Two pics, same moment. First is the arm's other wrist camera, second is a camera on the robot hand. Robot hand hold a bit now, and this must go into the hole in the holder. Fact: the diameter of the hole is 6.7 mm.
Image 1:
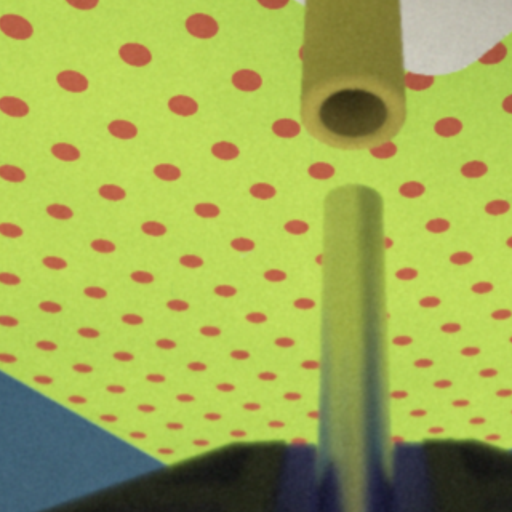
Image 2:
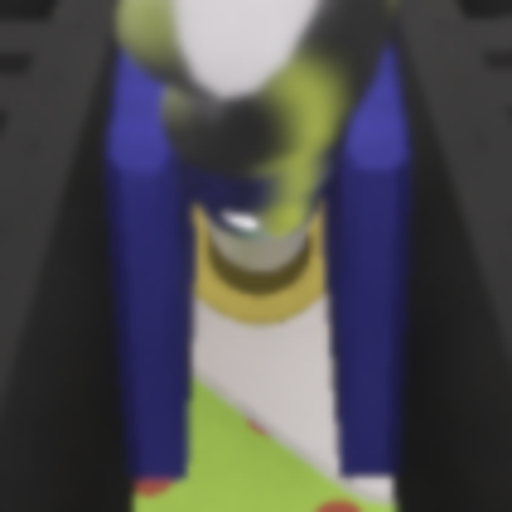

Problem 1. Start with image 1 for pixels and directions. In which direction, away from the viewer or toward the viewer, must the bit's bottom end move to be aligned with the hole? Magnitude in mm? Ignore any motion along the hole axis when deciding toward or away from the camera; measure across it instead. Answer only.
toward, 0.7 mm
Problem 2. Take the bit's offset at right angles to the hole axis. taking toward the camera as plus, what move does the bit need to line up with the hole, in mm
+0.7 mm
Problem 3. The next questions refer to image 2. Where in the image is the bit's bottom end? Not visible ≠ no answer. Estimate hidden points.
(259, 225)
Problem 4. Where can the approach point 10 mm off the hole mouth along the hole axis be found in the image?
(259, 236)
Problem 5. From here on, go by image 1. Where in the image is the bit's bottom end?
(353, 198)
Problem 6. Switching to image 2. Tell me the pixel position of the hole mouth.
(259, 245)
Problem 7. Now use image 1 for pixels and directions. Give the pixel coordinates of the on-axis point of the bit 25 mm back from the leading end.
(354, 462)
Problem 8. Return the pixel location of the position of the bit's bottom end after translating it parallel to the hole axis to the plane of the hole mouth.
(353, 122)
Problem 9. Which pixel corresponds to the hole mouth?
(353, 117)
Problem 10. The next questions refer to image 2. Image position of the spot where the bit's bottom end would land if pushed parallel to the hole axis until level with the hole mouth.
(259, 235)
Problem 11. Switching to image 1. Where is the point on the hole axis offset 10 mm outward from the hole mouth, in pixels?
(353, 196)
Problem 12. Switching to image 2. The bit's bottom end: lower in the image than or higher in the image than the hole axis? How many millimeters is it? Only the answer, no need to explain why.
higher, 0.7 mm
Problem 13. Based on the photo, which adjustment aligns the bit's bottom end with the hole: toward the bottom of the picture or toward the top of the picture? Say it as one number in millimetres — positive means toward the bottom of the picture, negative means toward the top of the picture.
0.7
